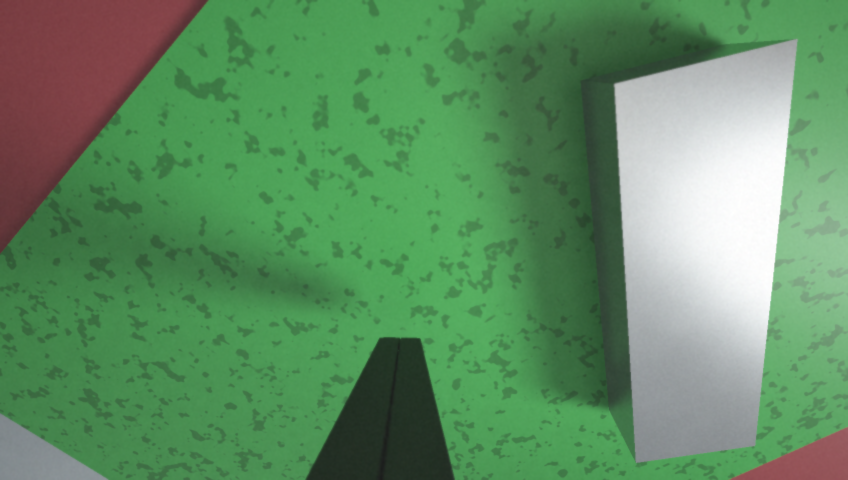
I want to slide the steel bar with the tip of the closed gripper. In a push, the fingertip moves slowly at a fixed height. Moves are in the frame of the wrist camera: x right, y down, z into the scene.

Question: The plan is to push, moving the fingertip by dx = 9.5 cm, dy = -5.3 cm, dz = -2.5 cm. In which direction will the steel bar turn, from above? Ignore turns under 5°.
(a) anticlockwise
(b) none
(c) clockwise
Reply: c
